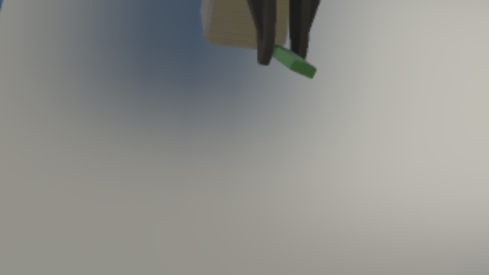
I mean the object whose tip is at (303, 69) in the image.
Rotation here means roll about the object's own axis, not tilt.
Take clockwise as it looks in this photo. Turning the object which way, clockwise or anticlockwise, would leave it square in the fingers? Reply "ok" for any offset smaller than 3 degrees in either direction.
anticlockwise

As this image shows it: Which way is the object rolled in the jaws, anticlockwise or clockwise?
clockwise

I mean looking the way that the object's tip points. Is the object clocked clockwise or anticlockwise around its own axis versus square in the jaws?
anticlockwise

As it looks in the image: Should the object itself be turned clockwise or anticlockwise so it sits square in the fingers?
anticlockwise
